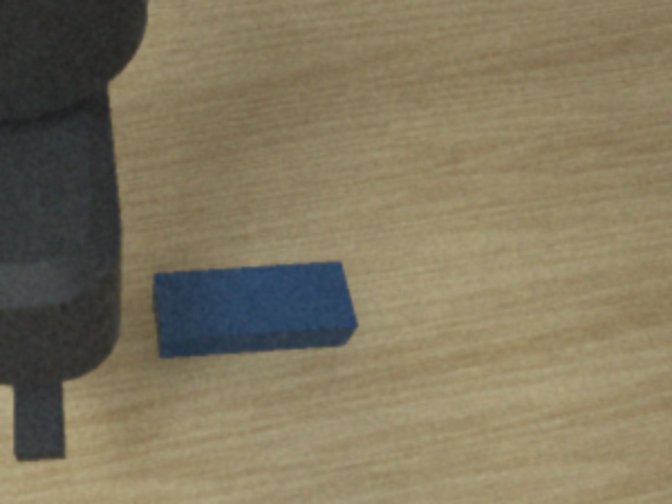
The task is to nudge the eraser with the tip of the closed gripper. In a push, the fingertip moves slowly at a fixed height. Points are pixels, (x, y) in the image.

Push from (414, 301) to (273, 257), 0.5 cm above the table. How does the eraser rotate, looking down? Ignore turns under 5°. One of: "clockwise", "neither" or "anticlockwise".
anticlockwise
